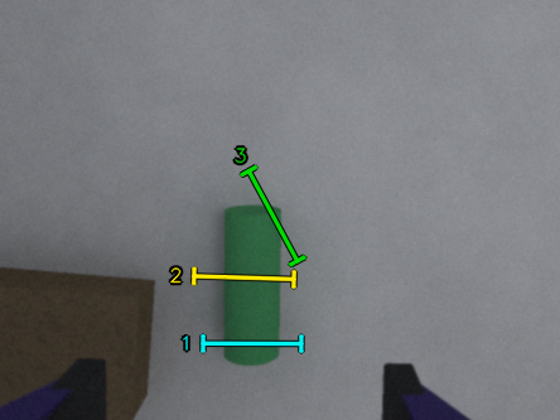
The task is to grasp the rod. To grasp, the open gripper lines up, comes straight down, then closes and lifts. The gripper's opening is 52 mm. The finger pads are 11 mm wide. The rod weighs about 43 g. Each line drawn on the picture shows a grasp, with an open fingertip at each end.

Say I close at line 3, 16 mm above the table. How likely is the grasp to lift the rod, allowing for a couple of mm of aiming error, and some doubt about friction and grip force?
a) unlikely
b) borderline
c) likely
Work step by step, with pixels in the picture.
Open fingertips: (248, 171) and (297, 260)
Way in: clear.
The fingers overlap it by 13 mm from their tips.
They meet a corner or a slope.
That's too steep for friction to hold.
Answer: a
